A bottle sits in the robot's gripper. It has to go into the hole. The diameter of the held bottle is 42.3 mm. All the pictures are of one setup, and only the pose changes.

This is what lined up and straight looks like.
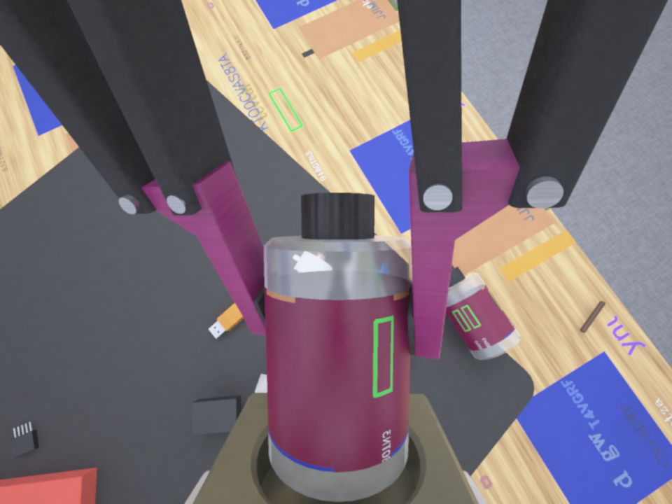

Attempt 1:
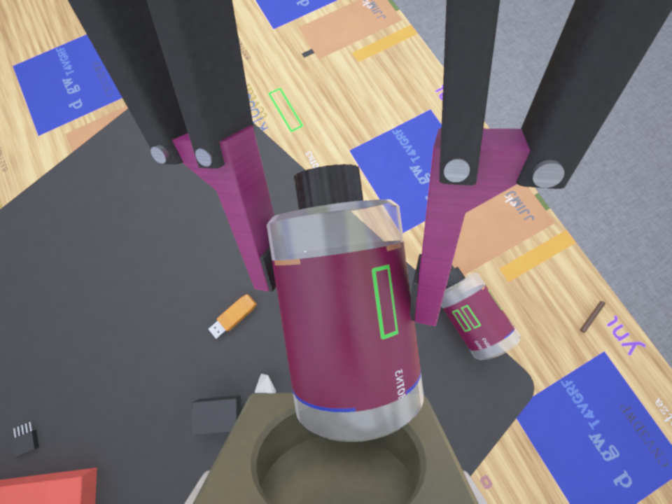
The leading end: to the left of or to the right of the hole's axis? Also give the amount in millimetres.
6.8 mm right
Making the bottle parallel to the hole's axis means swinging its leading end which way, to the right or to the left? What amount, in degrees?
8° left
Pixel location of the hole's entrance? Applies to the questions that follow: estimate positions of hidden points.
x=338, y=446
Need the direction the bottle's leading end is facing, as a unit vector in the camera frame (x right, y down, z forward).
[0.14, 0.99, 0.06]
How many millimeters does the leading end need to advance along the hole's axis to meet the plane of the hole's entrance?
9.2 mm

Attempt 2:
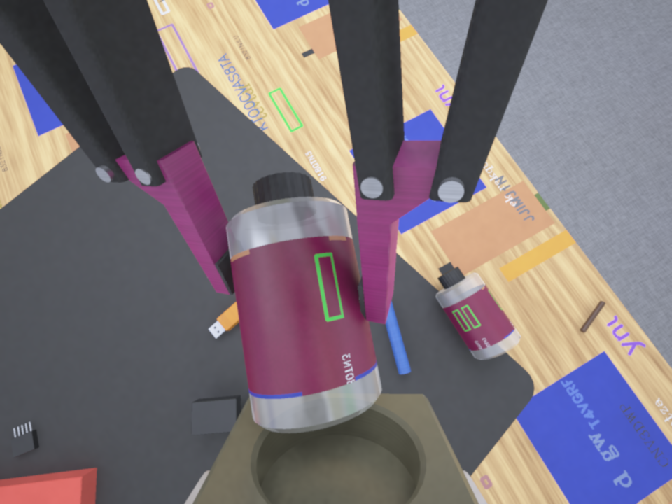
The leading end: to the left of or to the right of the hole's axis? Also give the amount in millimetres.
5.9 mm left
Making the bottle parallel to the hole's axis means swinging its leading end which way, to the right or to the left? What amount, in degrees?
10° left
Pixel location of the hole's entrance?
x=338, y=446
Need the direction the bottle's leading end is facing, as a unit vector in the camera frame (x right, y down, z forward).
[0.18, 0.97, -0.13]
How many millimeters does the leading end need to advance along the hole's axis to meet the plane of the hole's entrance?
9.7 mm

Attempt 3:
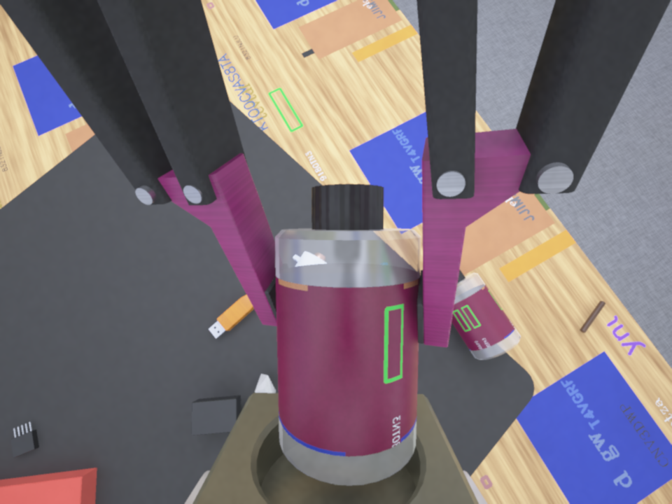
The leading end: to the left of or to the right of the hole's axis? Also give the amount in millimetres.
2.8 mm right
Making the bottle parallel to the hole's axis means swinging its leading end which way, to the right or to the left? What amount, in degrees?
0°
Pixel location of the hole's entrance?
x=338, y=446
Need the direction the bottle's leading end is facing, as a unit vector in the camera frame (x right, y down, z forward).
[0.00, 1.00, 0.10]
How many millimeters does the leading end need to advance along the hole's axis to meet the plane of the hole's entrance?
2.6 mm

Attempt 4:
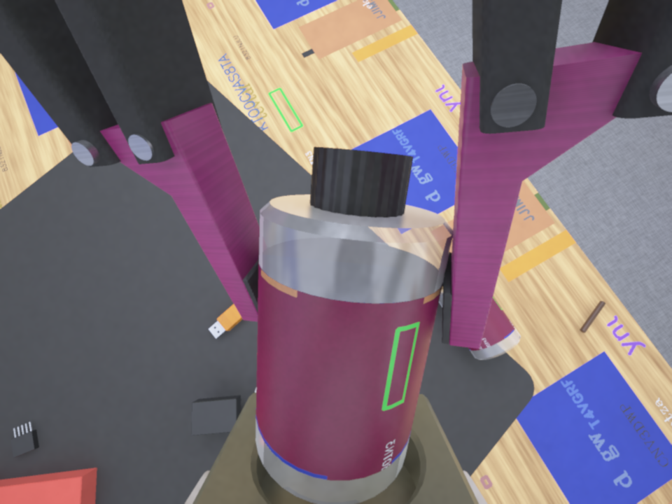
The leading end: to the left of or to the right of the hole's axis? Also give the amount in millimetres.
2.1 mm left
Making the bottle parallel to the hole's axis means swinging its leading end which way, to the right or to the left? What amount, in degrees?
5° right
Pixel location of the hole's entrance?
x=338, y=446
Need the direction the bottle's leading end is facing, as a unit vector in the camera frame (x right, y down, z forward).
[-0.09, 0.95, 0.30]
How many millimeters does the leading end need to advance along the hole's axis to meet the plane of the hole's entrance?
9.6 mm

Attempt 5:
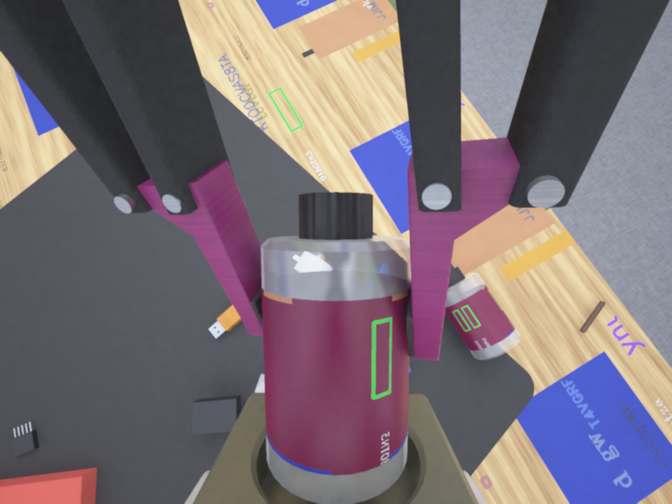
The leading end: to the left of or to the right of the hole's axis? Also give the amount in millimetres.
0.5 mm left
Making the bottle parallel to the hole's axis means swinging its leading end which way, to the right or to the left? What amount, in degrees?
0°
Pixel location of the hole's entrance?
x=338, y=446
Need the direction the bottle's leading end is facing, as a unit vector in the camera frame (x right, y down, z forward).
[0.00, 1.00, 0.10]
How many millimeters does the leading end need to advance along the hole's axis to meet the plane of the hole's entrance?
0.2 mm

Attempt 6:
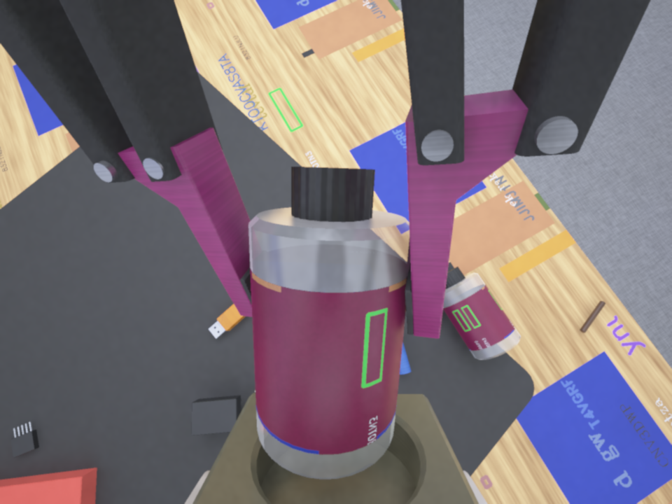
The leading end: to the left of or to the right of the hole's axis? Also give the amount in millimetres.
3.8 mm left
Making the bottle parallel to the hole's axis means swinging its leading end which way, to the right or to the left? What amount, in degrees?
2° right
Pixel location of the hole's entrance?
x=338, y=446
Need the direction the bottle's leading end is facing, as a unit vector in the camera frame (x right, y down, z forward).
[-0.03, 0.97, 0.26]
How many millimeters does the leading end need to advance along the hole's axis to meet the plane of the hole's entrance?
7.3 mm

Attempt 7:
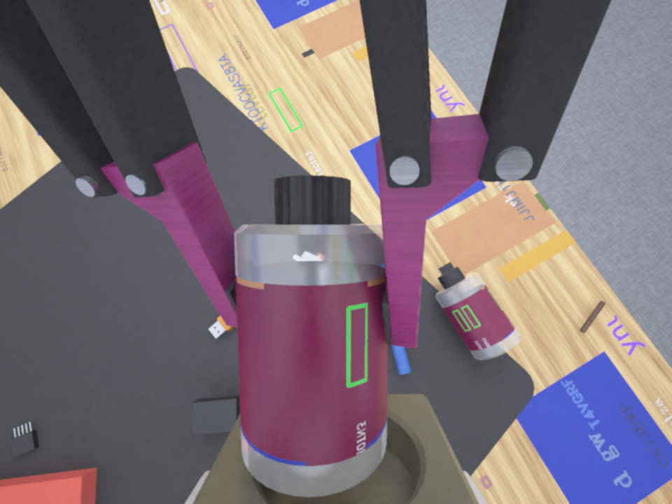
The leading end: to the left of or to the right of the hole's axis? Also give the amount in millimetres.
7.0 mm left
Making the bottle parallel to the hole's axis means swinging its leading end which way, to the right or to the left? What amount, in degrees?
0°
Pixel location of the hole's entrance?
x=338, y=446
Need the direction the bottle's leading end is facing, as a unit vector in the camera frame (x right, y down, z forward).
[0.00, 1.00, 0.10]
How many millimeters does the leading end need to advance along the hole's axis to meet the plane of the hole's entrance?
4.0 mm
